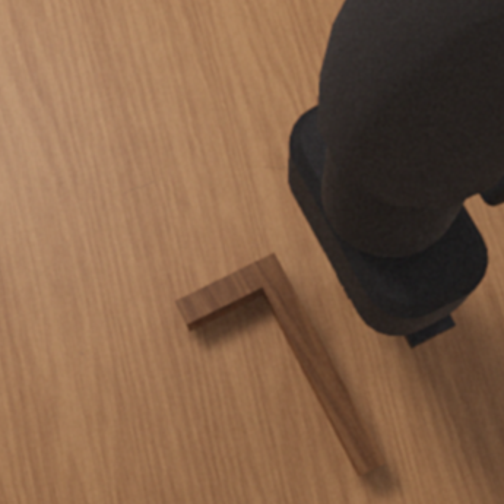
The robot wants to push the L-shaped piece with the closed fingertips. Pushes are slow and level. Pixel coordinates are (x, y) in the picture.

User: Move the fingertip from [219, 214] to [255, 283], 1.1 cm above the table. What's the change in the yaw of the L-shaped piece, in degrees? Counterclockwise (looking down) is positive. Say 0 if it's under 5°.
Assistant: 0
